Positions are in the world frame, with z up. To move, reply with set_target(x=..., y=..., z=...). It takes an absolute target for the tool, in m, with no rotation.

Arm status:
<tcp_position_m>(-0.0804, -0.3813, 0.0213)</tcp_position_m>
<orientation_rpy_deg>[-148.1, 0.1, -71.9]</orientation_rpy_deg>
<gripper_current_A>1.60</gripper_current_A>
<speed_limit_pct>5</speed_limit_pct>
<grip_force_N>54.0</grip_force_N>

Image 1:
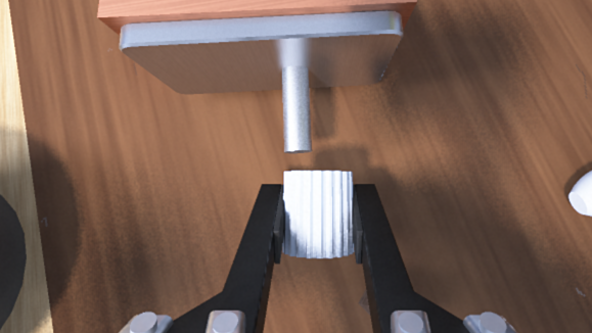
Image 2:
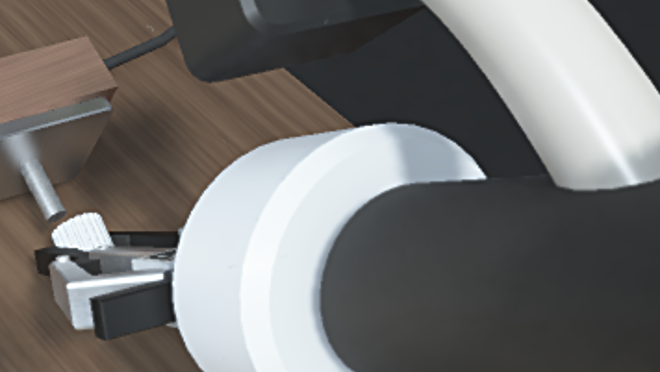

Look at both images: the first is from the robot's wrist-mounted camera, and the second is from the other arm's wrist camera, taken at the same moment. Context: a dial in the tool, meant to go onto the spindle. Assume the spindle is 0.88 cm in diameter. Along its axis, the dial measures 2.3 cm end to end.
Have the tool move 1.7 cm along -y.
set_target(x=-0.0804, y=-0.3983, z=0.0213)
